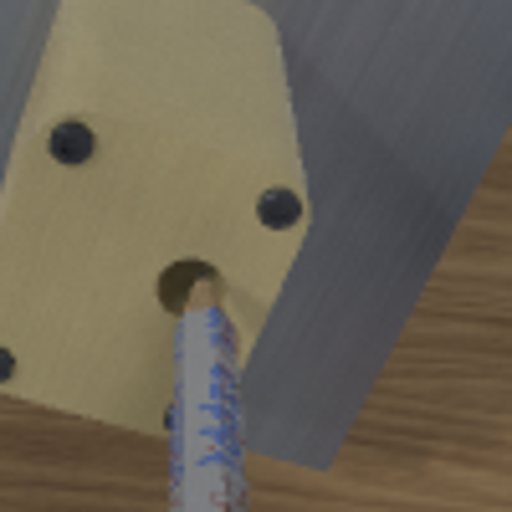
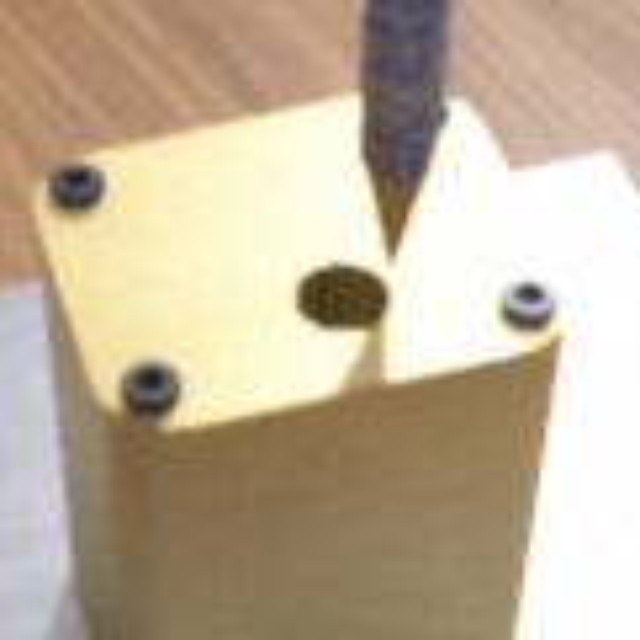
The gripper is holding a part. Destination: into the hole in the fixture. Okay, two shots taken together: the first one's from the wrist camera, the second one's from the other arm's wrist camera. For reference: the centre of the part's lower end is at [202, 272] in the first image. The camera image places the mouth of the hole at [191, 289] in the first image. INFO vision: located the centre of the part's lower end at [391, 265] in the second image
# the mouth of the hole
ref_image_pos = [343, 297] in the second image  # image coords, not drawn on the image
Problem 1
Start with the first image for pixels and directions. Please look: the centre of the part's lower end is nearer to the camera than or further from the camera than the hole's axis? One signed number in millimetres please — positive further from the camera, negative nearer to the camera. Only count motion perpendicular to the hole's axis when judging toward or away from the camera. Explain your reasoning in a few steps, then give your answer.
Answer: The first image: leading end at [202, 272], hole at [191, 289]
The second image: leading end at [391, 265], hole at [343, 297]
Let g be the gap along the axis, d the offset away from the first image's camera, and s the offset to the right in the first image
s ≈ 1.8 mm
In the first image it looks -2.4 mm out along the axis: 0.55 g + 0.84 d - 0.01 s = -2.4
In the second image it looks 3.5 mm out along the axis: 0.7 g - 0.47 d - 0.53 s = 3.5
Solving: g = 3.1 mm, d = -4.9 mm
So: -4.9
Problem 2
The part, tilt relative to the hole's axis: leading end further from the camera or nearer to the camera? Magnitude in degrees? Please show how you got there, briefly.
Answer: Leading end at [202, 272]
30 mm back along its center line: [206, 399]
If it were straight, that would be at [206, 399]
The difference has a component of 0.0 px further from the camera
At about 6.33 px/mm, that's 0.0 / 6.33 = 0.0 mm
Its tail end leans asin(0.0 / 30) = 0° that way
So: 0°
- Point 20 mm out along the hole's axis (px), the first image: [192, 368]
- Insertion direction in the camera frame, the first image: [0.02, -0.46, 0.89]
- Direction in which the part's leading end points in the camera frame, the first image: [0.02, -0.46, 0.89]
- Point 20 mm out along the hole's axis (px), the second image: [349, 154]
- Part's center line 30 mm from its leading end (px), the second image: [406, 37]
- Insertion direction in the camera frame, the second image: [0.06, 0.65, 0.76]
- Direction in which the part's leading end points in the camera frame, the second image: [0.06, 0.65, 0.76]
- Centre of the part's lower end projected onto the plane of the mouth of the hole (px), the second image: [389, 286]
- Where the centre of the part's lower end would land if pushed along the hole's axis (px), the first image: [202, 261]
